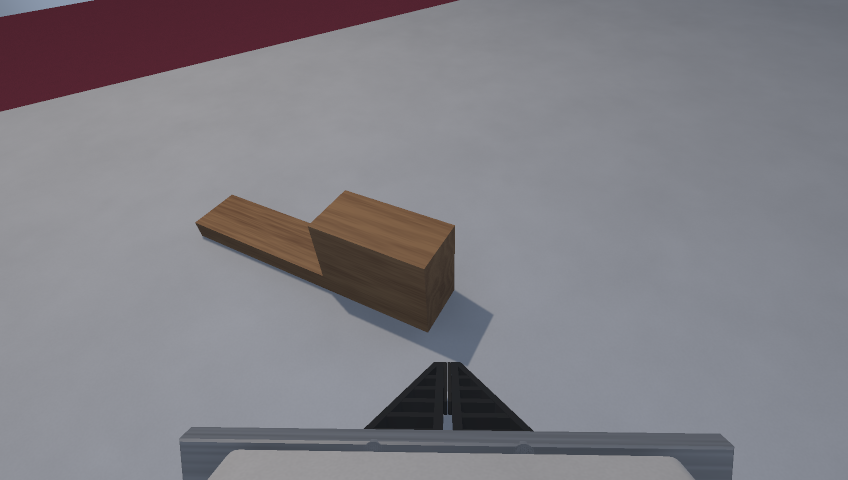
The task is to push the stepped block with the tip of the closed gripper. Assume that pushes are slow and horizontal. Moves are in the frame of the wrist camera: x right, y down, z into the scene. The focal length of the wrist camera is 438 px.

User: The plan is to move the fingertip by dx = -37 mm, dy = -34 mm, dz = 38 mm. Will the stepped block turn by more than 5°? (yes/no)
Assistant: yes

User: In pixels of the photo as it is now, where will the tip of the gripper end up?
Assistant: (365, 271)

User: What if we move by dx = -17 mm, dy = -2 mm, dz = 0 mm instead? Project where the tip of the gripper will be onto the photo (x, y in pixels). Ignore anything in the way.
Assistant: (403, 362)

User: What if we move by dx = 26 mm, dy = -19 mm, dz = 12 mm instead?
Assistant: (508, 312)

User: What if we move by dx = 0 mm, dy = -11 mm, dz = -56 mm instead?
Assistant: (458, 391)
